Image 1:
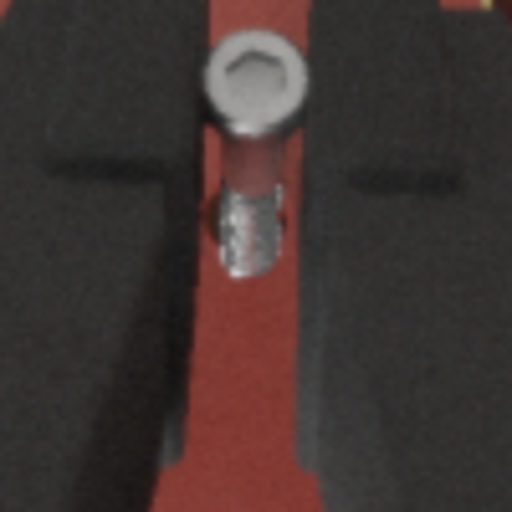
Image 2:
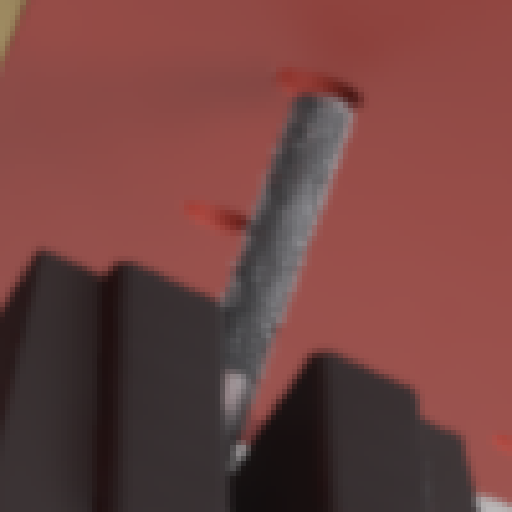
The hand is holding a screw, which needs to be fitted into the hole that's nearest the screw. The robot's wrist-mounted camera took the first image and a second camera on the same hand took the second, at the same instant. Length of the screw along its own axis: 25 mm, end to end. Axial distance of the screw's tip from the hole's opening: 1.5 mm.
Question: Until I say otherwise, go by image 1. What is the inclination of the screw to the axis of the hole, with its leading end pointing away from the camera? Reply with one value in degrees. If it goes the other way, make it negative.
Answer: 0
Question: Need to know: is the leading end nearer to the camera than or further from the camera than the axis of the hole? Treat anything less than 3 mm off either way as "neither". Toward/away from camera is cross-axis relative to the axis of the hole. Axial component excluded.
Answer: neither
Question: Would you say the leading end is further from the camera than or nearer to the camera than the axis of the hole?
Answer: Nearer
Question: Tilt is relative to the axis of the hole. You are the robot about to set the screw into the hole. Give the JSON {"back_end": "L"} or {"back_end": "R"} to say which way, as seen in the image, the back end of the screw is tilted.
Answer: {"back_end": "R"}
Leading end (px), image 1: (248, 250)
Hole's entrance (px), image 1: (247, 214)
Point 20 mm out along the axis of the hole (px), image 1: (236, 80)
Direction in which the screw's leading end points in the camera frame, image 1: [-0.01, 0.37, 0.93]
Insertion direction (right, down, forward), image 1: [0.02, 0.38, 0.93]
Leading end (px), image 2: (323, 105)
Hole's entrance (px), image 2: (317, 89)
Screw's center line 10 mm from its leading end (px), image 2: (254, 303)
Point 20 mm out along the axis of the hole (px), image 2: (191, 491)
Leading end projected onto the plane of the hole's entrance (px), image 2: (332, 76)
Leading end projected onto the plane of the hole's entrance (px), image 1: (249, 258)
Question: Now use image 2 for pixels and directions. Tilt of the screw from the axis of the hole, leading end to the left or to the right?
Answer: Right
